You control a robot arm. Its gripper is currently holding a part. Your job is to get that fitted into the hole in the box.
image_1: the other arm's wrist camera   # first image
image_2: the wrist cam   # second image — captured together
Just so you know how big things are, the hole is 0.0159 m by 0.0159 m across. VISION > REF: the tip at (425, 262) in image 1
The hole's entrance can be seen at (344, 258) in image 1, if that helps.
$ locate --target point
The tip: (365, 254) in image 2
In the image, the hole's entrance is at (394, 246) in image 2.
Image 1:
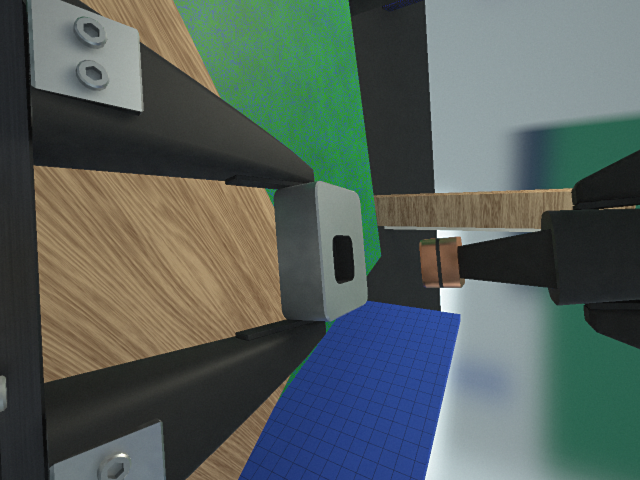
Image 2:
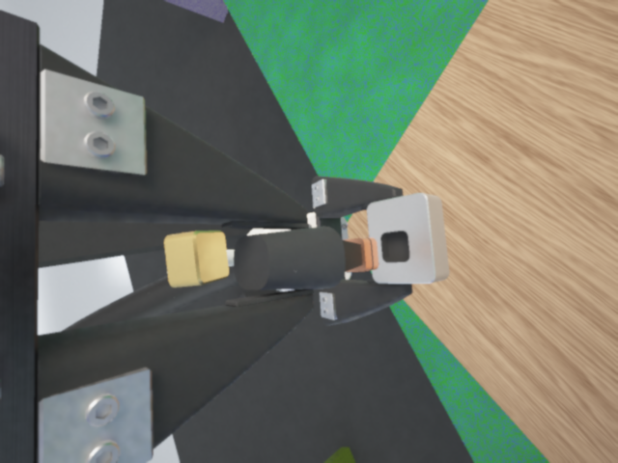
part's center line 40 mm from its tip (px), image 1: (598, 254)
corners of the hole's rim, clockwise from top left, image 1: (331, 235), (351, 235), (355, 279), (335, 285)
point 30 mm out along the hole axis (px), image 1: (437, 252)
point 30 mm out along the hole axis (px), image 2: (358, 248)
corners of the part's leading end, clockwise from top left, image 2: (352, 240), (376, 238), (379, 268), (354, 269)
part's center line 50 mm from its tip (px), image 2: (275, 260)
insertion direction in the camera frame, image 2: [0.72, 0.01, 0.69]
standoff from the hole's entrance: 26.3 mm
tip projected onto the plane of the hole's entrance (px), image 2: (396, 252)
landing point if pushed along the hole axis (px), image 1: (345, 266)

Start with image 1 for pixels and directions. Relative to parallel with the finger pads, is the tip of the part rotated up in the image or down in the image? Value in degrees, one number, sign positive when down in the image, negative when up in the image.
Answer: 0.0

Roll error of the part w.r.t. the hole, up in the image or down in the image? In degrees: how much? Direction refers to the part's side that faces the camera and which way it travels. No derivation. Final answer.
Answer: up, 0.1°

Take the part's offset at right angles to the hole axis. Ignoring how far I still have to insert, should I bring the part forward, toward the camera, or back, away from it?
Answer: I should bring it forward.

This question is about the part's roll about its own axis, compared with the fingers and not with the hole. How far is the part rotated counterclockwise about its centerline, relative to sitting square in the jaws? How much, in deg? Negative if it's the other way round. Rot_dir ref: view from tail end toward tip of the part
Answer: 0.0

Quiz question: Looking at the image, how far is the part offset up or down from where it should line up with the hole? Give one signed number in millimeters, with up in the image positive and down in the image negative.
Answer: -2.7 mm
